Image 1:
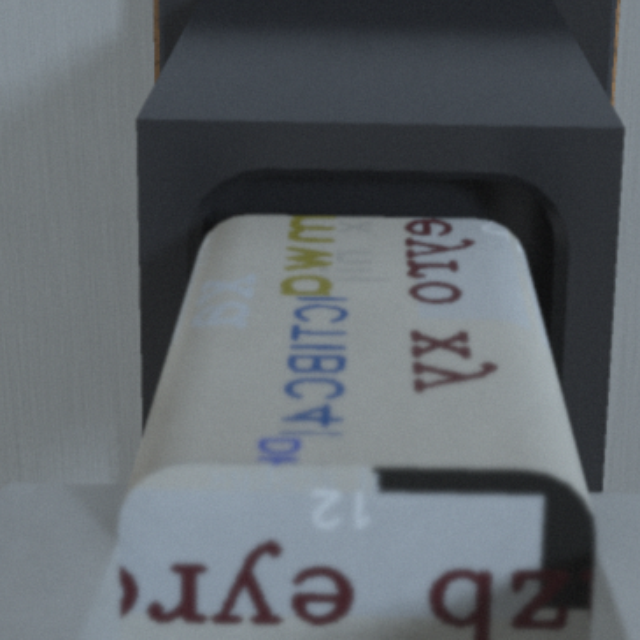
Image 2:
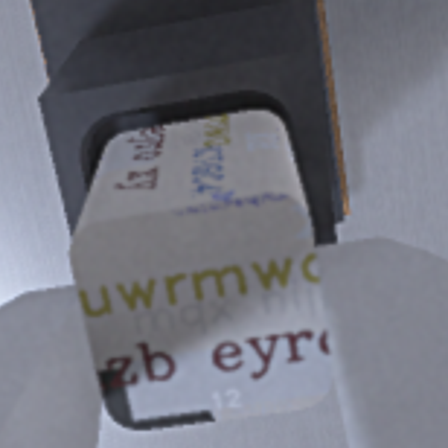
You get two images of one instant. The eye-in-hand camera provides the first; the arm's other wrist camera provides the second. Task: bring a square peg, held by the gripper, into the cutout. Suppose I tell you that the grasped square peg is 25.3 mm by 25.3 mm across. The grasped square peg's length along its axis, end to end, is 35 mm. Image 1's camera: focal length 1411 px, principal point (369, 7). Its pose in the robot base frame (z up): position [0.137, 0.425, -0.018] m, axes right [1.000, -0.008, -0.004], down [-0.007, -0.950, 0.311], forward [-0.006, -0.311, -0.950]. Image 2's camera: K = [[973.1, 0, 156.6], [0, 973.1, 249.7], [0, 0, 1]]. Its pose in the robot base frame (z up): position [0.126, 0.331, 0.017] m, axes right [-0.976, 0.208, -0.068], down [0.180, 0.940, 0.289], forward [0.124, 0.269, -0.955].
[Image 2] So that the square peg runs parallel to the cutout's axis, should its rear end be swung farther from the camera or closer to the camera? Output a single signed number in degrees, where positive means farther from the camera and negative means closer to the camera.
0.0
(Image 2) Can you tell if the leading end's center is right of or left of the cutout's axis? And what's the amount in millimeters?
1.2 mm right
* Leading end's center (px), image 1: (360, 369)
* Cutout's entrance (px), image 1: (375, 348)
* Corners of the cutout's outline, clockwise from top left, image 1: (198, 179), (560, 185), (543, 509), (201, 503)
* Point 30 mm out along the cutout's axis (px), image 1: (377, 580)
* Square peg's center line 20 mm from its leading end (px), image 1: (357, 516)
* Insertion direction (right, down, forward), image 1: [0.00, -0.23, 0.97]
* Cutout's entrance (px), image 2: (196, 204)
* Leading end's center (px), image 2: (205, 208)
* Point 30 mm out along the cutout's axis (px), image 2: (193, 290)
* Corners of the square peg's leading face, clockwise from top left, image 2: (97, 137), (282, 105), (307, 277), (134, 303)
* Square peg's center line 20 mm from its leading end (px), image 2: (204, 263)
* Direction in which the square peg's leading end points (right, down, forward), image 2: [0.05, -0.37, 0.93]
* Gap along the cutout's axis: 3.0 mm
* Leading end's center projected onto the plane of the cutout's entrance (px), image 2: (205, 201)
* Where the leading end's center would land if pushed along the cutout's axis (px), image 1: (360, 351)
